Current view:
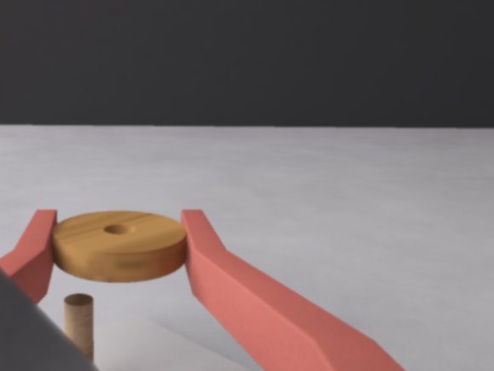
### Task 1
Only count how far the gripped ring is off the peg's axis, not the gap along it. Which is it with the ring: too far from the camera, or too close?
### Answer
Too far from the camera, 5 mm.
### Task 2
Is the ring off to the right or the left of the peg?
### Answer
It's off to the right.
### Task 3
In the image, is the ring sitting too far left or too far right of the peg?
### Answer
Right
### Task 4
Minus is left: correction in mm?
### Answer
-11 mm
